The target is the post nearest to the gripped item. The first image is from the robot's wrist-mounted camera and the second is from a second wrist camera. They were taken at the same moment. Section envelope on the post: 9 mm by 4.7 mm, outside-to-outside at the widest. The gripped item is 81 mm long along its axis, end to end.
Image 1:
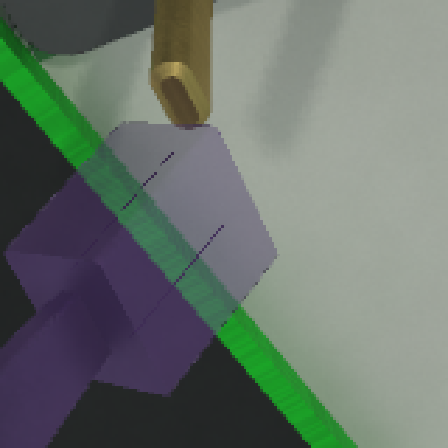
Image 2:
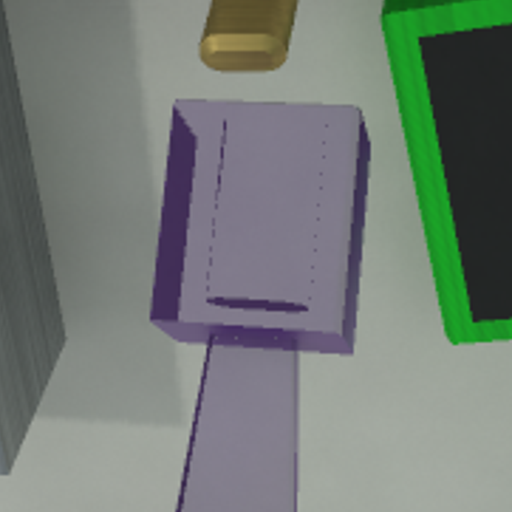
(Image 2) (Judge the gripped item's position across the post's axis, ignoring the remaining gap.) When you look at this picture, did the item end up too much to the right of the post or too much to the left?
right
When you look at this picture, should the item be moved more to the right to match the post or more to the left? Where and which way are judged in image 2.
left
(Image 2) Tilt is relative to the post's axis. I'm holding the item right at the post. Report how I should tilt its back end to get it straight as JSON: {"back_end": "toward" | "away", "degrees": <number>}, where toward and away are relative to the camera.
{"back_end": "toward", "degrees": 31.8}
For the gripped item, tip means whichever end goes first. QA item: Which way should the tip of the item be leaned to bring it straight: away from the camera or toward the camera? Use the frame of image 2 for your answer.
The tip should be leaned 31.8° away from the camera.
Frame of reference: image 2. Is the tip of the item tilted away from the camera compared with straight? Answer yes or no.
no
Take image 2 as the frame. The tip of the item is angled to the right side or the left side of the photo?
It is angled to the left side.
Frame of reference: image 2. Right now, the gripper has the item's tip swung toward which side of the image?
Left
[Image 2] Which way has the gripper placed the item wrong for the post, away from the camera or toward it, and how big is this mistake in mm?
Toward the camera, 1.5 mm.
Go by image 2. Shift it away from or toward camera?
Away
